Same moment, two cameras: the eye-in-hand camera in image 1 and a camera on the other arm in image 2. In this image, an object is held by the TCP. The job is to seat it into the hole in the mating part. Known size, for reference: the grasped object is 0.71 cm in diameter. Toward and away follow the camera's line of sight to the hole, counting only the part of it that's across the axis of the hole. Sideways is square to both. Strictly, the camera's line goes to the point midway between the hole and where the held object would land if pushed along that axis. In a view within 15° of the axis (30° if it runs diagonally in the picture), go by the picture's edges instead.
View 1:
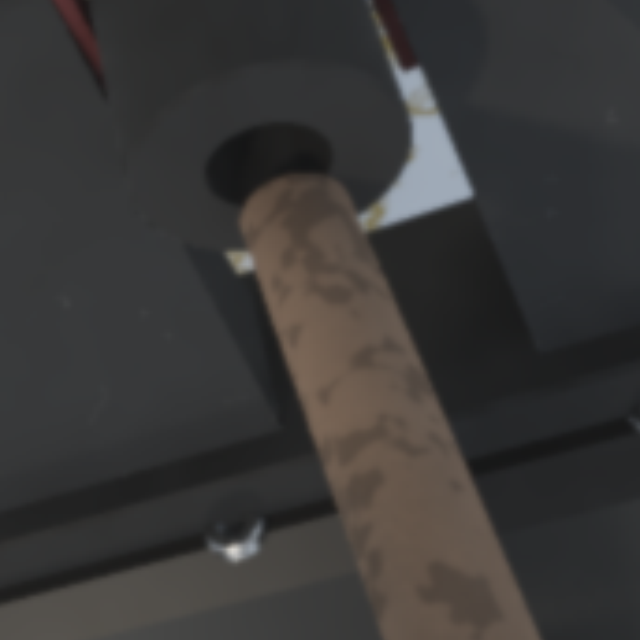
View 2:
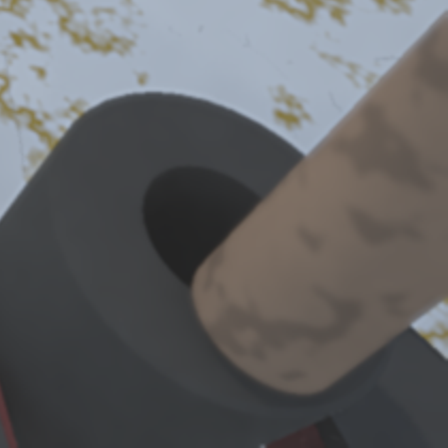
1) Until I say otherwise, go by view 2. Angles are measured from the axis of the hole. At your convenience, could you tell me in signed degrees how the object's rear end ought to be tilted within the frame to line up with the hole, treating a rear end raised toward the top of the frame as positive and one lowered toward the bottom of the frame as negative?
-4°

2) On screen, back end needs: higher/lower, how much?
Lower, 4°

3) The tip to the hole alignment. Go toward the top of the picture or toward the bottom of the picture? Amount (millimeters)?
4.2 mm up

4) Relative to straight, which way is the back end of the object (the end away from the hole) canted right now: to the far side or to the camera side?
Far side

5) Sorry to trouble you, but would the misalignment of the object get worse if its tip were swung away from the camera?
No
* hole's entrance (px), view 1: (268, 165)
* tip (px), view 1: (295, 214)
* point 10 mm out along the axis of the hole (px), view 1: (302, 287)
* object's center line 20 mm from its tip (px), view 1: (383, 442)
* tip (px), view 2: (264, 320)
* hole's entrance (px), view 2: (218, 234)
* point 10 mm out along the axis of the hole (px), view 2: (310, 157)
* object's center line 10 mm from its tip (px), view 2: (372, 224)
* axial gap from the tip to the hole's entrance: 0.7 mm
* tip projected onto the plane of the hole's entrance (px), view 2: (258, 324)
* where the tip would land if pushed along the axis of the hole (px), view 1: (293, 207)

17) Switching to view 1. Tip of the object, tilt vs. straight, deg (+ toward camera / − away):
-8°

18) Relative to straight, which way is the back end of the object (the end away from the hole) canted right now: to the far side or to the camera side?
Camera side
